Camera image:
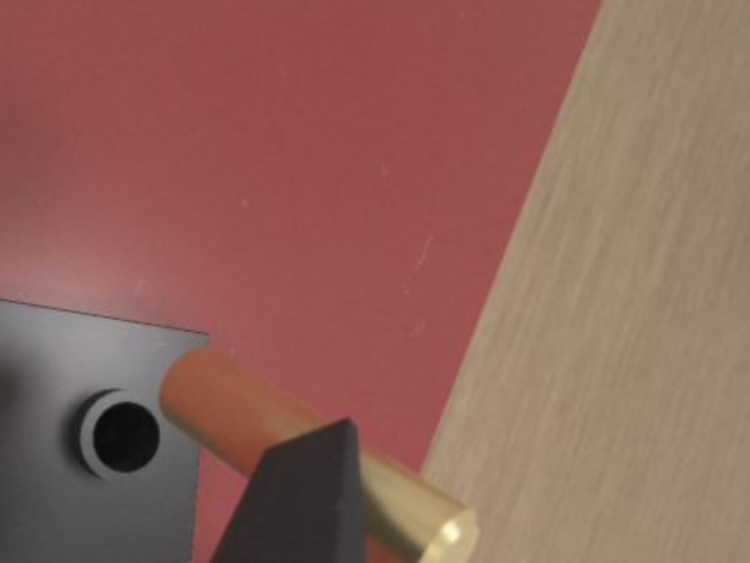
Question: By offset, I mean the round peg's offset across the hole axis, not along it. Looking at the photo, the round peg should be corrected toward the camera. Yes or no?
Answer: No

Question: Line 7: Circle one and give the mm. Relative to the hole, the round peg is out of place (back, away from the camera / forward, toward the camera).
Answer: Forward, toward the camera, 9.7 mm

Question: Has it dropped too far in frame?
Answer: No

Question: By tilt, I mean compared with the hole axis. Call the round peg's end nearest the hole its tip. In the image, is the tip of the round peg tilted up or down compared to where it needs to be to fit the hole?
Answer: up

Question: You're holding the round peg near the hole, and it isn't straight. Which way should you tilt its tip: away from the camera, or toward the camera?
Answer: away
